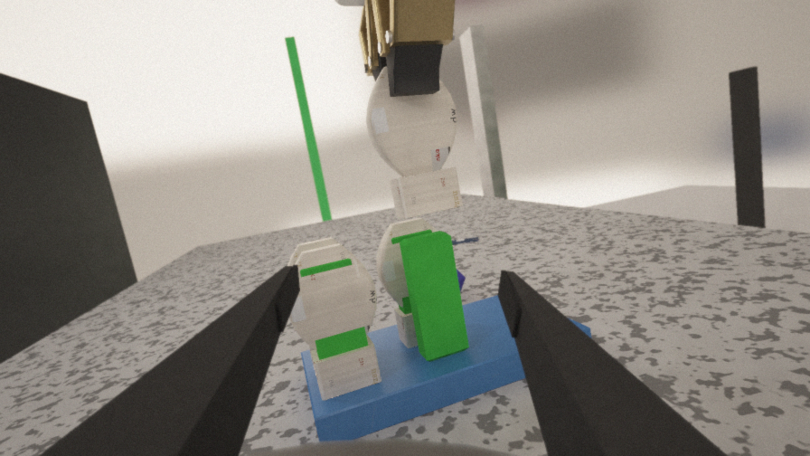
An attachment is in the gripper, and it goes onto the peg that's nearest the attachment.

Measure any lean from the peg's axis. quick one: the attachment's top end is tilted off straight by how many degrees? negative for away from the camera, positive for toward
-2°

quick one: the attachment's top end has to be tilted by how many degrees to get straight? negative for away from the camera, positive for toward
+2°

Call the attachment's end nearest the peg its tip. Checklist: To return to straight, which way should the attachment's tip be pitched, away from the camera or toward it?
The tip should be pitched 2° away from the camera.

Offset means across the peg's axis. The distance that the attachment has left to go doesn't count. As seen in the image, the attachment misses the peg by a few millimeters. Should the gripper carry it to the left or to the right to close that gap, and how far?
To the left, 4 mm

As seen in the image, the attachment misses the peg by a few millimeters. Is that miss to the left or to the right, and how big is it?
To the right, 4 mm

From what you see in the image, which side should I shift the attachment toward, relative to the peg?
The left
